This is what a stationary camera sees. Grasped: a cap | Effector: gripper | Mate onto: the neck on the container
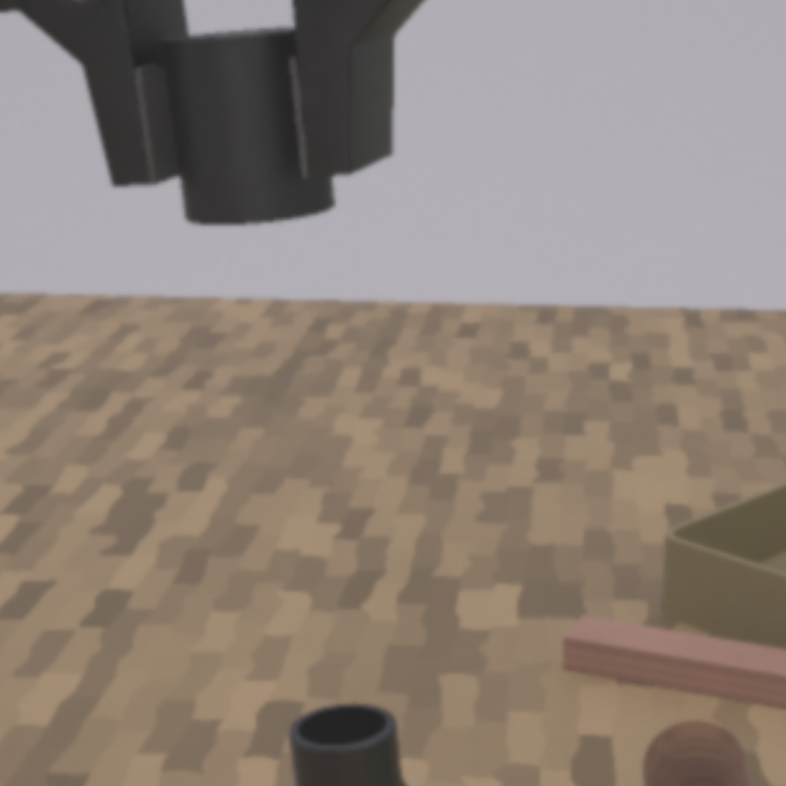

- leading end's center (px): [260, 212]
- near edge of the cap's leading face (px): [261, 223]
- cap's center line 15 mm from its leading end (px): [248, 110]
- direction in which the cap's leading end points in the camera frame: [0.08, 0.92, 0.38]
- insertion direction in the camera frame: [0.08, 0.92, 0.38]
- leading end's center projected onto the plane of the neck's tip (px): [315, 683]

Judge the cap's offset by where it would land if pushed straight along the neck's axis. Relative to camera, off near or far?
Far

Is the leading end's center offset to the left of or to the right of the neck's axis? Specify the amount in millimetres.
left, 3.6 mm

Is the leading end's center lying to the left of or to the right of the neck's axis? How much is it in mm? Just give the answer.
left, 3.6 mm
